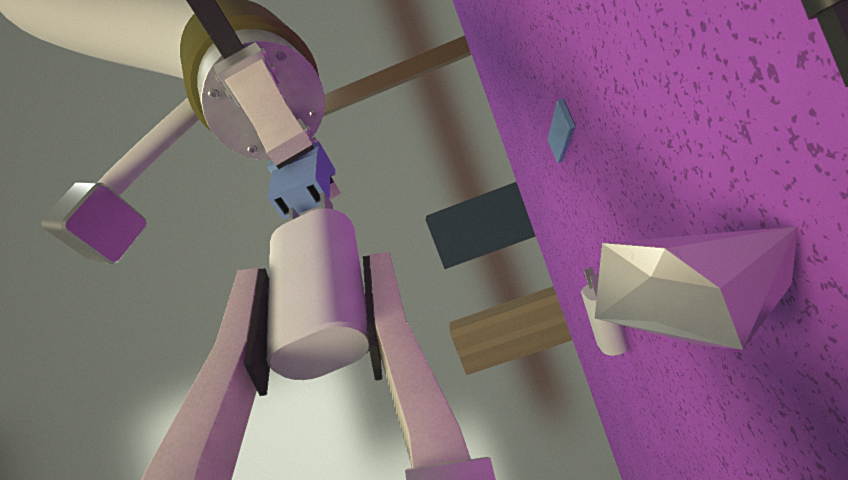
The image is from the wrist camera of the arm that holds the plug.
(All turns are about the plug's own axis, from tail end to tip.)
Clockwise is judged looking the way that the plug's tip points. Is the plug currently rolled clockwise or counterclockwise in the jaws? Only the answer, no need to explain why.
Counterclockwise
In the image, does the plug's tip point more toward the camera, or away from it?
Away
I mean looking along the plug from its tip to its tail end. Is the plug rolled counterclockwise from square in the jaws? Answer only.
No
